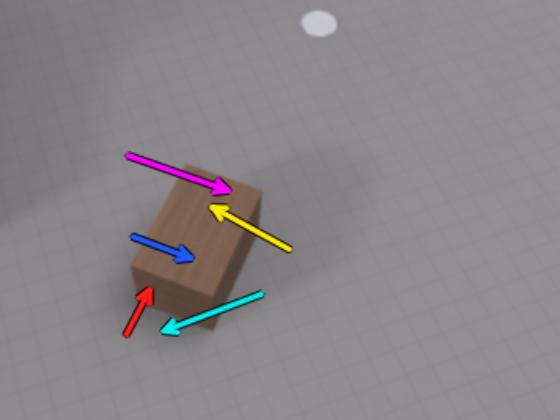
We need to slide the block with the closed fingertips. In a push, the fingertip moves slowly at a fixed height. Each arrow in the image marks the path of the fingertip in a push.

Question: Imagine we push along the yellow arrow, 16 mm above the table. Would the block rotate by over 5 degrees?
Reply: Yes.
